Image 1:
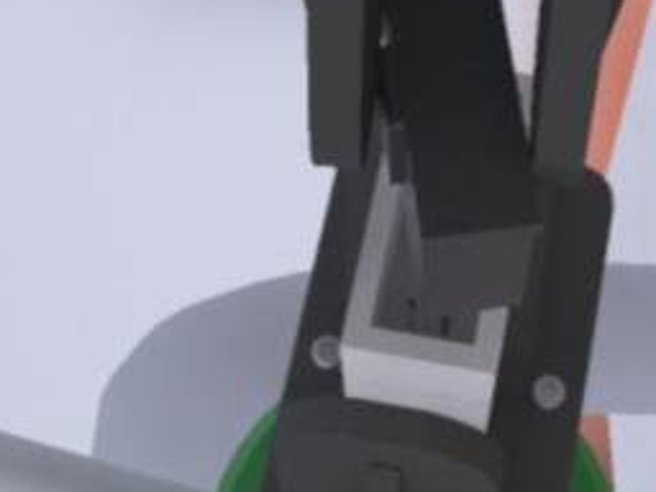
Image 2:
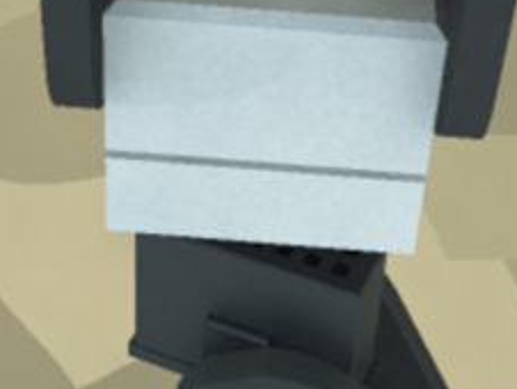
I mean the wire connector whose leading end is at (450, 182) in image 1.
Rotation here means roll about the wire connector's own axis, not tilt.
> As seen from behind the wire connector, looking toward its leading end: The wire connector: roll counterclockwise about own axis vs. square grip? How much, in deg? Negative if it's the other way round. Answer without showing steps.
13

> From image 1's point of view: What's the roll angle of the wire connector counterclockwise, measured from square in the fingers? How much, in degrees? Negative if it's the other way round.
13
